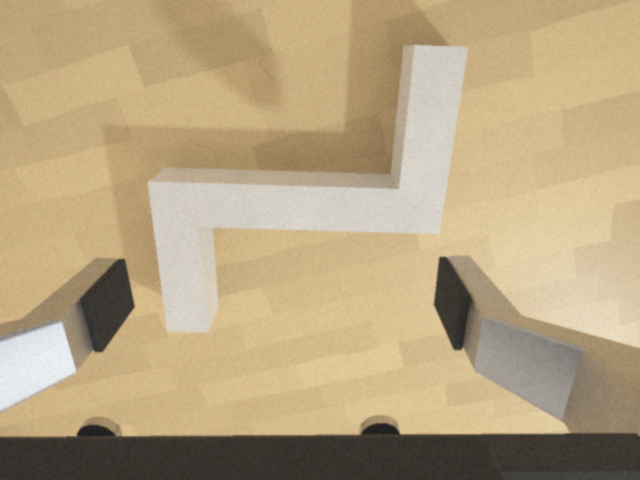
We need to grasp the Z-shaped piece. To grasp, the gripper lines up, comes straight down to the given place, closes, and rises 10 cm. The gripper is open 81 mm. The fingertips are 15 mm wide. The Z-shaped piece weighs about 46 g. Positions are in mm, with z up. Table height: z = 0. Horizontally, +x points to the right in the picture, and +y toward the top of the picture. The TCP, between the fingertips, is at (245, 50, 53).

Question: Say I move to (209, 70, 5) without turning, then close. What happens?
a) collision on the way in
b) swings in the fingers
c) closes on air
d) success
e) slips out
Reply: a

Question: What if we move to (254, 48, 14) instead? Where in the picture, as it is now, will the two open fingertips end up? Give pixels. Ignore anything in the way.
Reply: (201, 231) and (432, 230)

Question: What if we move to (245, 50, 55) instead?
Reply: (128, 285) and (437, 283)

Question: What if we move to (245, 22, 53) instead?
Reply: (147, 366) and (425, 364)

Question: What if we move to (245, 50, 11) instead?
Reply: (178, 224) and (406, 222)
